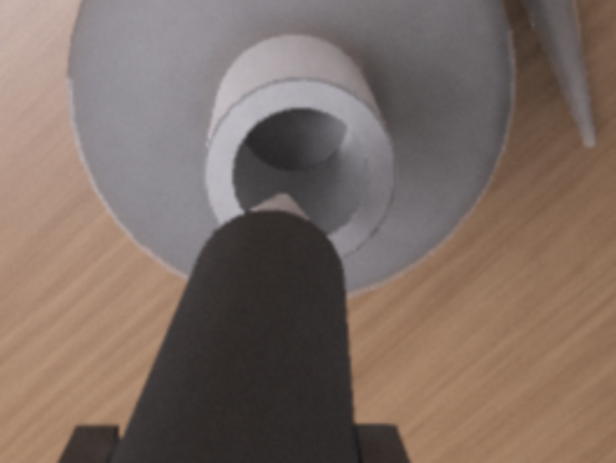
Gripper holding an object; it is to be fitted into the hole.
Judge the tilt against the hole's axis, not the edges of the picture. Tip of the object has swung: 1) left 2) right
2

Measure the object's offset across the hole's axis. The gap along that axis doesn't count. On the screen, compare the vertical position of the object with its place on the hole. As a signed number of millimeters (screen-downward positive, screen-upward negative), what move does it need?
-3 mm

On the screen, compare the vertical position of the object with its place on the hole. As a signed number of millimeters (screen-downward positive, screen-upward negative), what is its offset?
+3 mm

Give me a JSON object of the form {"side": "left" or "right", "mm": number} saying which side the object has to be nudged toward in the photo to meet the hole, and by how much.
{"side": "right", "mm": 2}

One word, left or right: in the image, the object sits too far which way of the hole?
left

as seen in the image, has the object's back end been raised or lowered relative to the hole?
it's been raised.
